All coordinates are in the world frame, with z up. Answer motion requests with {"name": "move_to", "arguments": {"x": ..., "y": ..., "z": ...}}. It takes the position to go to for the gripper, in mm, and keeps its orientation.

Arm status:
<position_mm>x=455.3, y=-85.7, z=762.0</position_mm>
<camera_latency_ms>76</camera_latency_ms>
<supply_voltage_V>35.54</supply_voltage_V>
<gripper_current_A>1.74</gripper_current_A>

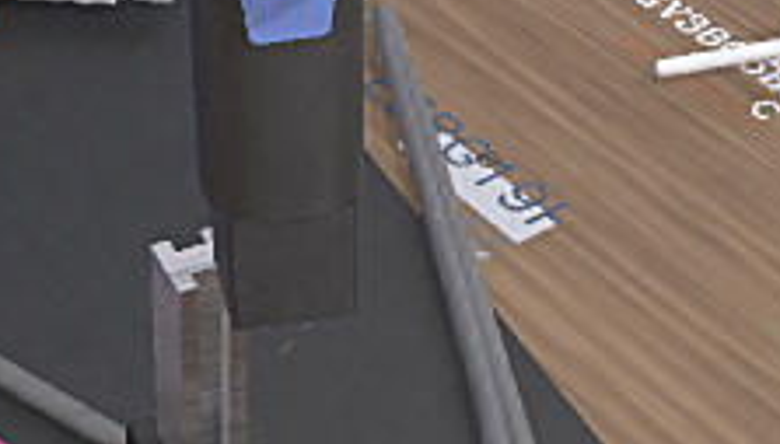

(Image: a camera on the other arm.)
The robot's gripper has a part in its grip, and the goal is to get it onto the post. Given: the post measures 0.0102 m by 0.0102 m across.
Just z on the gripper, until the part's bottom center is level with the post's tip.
{"name": "move_to", "arguments": {"x": 455.3, "y": -85.7, "z": 760.0}}
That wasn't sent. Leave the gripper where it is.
{"name": "move_to", "arguments": {"x": 455.3, "y": -85.7, "z": 762.0}}
